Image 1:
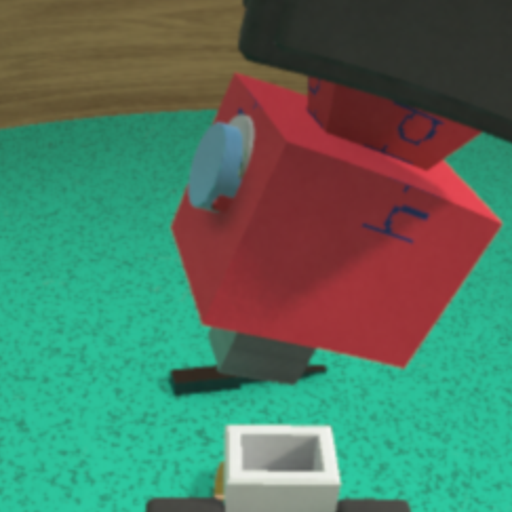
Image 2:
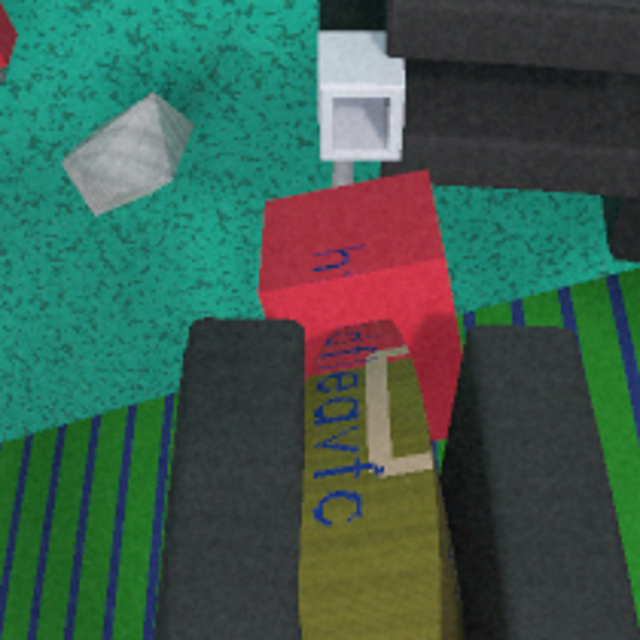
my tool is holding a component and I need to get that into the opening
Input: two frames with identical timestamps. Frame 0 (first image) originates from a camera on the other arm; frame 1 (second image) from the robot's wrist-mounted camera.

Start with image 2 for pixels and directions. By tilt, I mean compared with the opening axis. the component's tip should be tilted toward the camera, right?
yes

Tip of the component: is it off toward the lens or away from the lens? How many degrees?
Away from the lens, 21°

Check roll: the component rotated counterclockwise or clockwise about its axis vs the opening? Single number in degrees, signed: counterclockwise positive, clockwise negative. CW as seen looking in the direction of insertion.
12

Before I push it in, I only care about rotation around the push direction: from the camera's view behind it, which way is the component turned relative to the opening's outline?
Counterclockwise

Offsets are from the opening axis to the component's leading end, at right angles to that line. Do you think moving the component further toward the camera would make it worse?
No

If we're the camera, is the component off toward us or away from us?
away from us

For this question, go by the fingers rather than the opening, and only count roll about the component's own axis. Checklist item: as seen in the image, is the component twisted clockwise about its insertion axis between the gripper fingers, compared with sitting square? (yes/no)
No

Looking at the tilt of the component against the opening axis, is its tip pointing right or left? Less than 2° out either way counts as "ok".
ok

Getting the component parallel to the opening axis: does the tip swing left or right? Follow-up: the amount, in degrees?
right, 1°
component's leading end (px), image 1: [250, 361]
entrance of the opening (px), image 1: [280, 451]
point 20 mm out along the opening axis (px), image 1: [295, 274]
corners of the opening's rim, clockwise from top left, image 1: [240, 432], [317, 433], [323, 470], [241, 469]
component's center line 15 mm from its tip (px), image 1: [322, 223]
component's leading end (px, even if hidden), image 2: [363, 227]
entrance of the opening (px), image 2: [361, 126]
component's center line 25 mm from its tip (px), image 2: [374, 382]
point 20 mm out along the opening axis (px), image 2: [365, 280]
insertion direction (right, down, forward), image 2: [0.02, -0.89, 0.46]
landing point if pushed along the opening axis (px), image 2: [360, 148]
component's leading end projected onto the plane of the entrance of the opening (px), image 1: [246, 450]

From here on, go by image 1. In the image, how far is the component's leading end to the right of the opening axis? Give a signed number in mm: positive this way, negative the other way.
-3.4

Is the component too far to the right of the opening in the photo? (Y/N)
N
